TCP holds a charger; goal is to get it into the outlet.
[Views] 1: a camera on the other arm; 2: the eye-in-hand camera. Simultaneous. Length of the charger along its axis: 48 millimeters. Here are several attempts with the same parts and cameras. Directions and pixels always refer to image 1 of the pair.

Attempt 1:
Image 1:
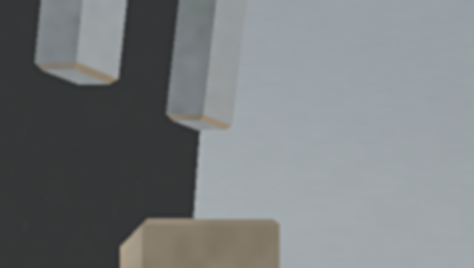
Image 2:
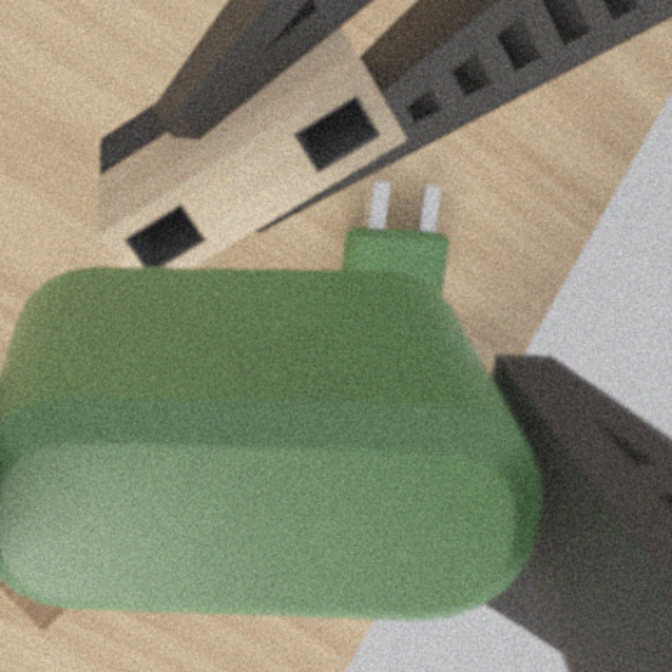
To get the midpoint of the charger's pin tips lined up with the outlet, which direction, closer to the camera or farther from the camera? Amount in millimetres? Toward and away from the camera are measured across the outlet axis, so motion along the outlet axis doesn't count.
5.6 mm closer

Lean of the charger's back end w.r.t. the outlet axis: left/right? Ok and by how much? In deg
6 degrees right

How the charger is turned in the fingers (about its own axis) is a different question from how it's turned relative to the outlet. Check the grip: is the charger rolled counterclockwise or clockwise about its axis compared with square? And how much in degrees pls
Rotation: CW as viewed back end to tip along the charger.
0 degrees
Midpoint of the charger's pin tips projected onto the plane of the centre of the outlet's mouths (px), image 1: (142,236)
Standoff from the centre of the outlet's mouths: 11.9 mm

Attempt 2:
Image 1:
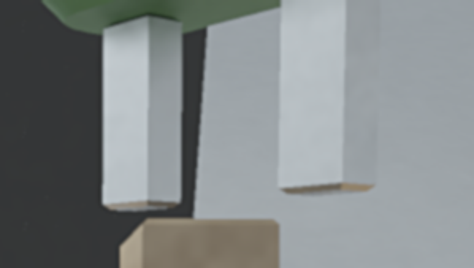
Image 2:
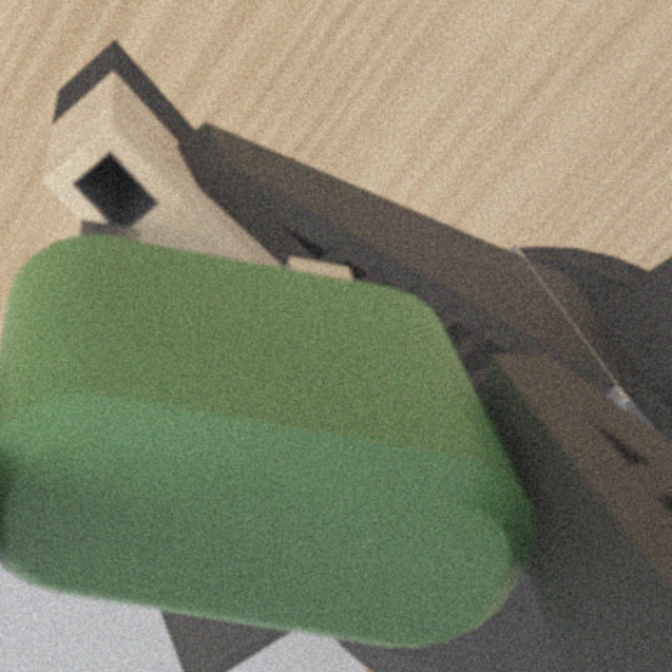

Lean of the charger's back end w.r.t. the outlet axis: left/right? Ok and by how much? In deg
0 degrees

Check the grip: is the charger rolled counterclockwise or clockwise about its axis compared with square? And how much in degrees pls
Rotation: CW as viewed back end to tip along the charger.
12 degrees clockwise
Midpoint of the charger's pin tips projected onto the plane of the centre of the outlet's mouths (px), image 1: (225,232)
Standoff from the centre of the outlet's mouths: 2.7 mm

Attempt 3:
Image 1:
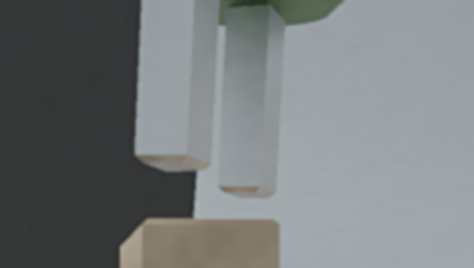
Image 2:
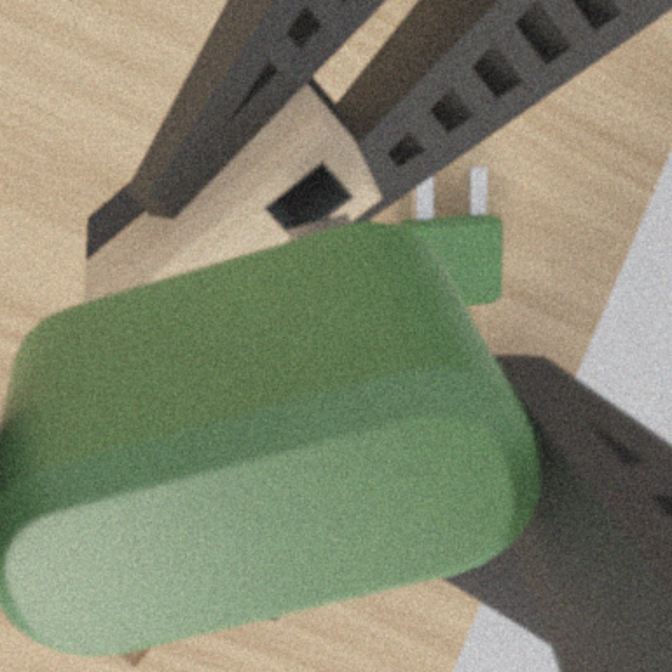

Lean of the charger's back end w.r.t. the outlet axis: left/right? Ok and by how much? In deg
2 degrees right

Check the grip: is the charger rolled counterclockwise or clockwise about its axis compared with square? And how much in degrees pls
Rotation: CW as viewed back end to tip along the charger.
18 degrees counterclockwise
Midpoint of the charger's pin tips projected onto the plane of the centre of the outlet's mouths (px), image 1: (213,232)
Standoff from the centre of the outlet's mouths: 4.3 mm

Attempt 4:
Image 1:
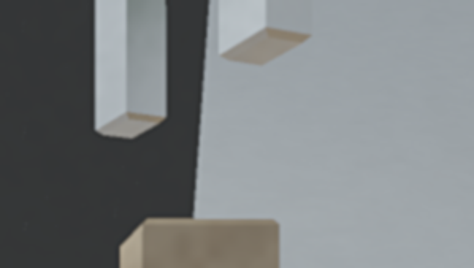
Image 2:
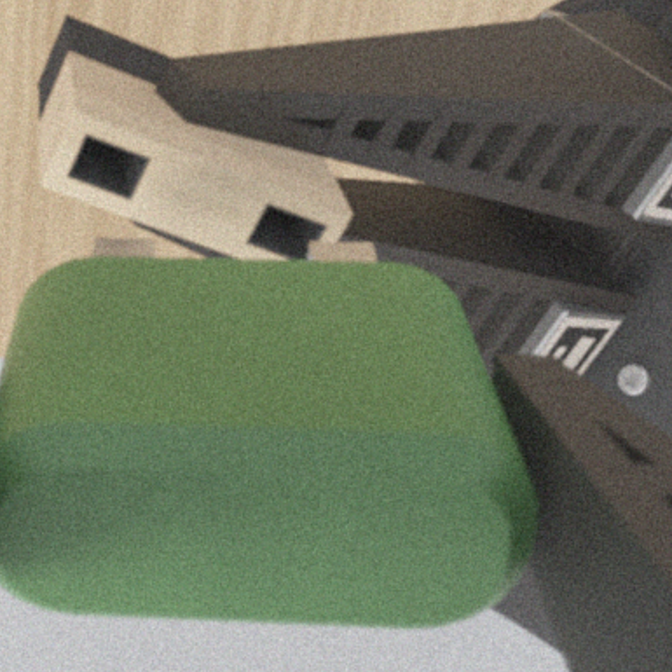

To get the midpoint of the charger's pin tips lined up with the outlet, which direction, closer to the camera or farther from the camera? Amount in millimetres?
2.2 mm farther

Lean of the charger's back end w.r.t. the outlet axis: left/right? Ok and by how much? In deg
1 degree left

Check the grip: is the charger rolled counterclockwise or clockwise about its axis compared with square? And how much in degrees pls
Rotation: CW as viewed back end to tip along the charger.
0 degrees
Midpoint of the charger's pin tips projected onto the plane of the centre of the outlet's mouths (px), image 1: (189,231)
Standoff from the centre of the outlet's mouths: 11.3 mm

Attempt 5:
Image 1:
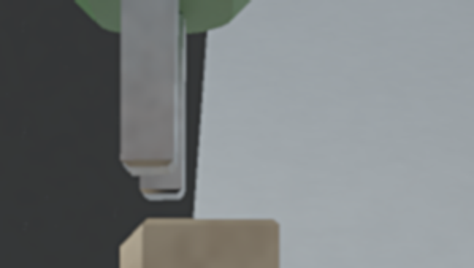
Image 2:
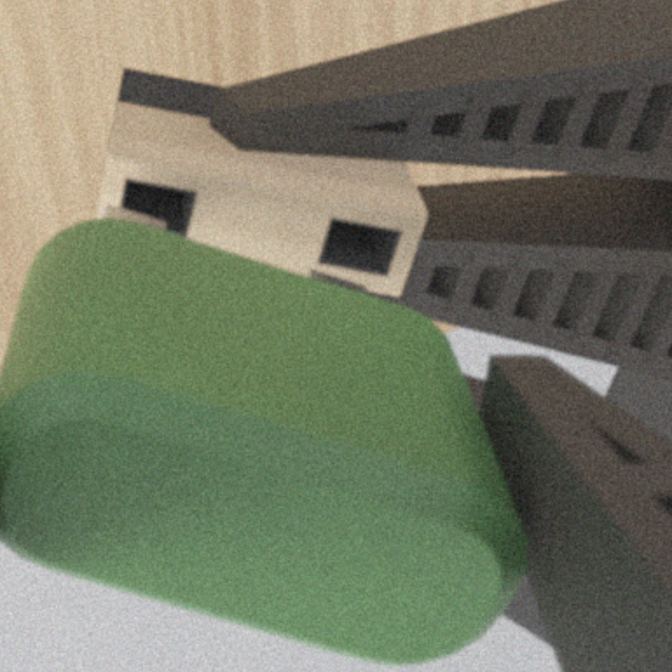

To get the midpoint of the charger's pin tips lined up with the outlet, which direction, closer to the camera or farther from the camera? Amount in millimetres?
2.3 mm closer

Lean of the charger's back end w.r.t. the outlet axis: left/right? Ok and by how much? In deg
0 degrees

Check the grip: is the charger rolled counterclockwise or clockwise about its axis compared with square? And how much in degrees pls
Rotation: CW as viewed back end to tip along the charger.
18 degrees clockwise
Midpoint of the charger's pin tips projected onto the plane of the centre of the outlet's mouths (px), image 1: (156,234)
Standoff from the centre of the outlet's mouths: 4.3 mm

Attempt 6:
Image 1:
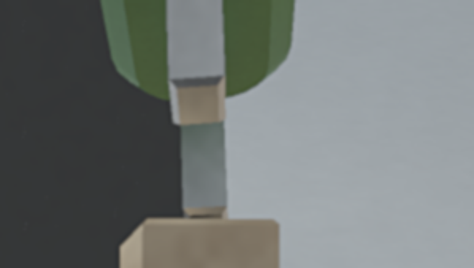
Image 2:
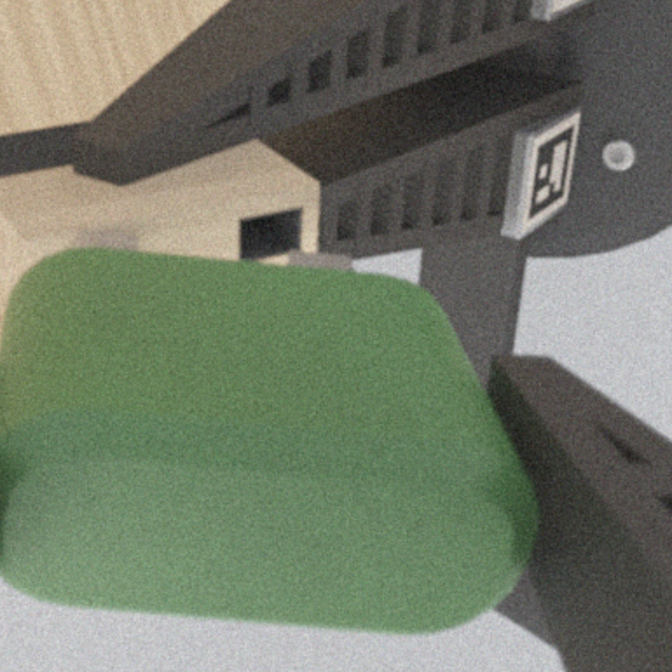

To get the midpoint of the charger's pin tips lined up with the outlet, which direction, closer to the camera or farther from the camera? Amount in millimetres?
1.5 mm farther

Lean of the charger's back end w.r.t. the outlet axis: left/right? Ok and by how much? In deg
2 degrees left

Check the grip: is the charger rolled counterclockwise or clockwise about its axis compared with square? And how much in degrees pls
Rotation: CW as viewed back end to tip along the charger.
6 degrees clockwise
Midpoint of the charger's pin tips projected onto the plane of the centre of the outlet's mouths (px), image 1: (202,231)
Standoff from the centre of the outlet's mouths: 4.9 mm
